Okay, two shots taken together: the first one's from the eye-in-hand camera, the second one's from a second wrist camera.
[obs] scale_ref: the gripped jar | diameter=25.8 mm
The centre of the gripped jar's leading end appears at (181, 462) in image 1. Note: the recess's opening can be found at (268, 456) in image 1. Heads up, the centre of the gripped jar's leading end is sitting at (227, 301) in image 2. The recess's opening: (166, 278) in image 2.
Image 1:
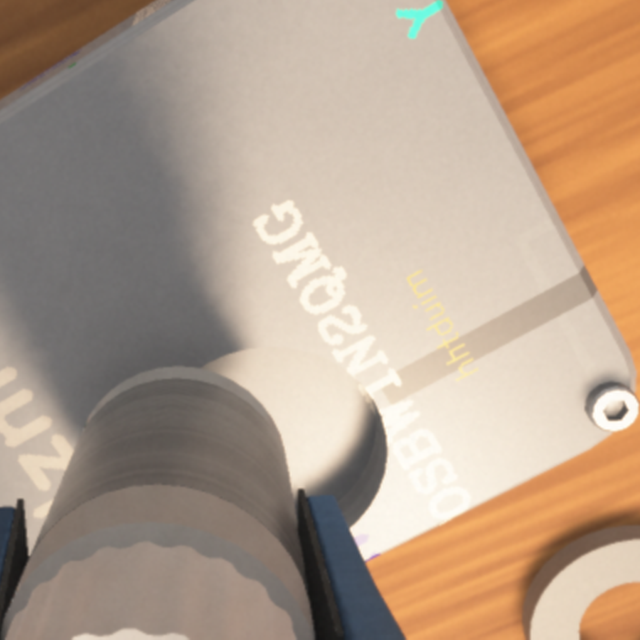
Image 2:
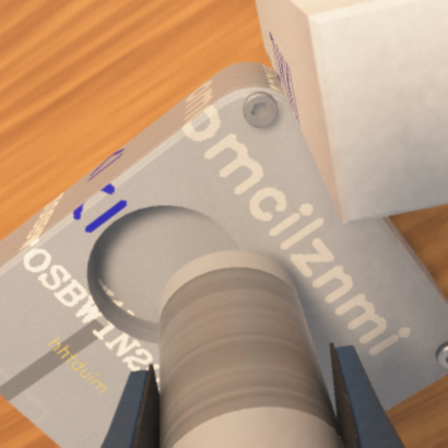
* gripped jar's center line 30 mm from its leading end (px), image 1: (166, 584)
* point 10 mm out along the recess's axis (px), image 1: (277, 498)
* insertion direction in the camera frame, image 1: [0.02, -0.29, 0.96]
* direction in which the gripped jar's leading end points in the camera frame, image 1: [0.09, -0.16, 0.98]
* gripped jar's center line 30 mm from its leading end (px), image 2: (248, 431)
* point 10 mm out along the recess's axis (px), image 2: (163, 306)
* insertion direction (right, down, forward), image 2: [-0.03, -0.37, 0.93]
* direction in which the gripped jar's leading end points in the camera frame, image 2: [-0.11, -0.48, 0.87]
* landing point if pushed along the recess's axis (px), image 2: (227, 283)
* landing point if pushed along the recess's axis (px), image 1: (180, 437)
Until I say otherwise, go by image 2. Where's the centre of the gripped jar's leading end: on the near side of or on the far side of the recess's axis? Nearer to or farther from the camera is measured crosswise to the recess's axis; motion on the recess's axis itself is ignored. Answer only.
far side
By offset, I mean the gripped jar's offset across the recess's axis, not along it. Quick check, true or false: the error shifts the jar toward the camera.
False
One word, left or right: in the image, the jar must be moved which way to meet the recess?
left
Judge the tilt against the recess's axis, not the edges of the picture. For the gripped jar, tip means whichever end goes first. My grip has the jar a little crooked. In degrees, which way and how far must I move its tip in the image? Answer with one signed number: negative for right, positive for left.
-5°
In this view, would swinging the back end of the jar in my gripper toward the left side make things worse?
No
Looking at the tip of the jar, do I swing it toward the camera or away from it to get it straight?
Away
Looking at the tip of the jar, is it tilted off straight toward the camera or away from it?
Toward
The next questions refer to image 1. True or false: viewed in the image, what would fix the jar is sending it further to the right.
True
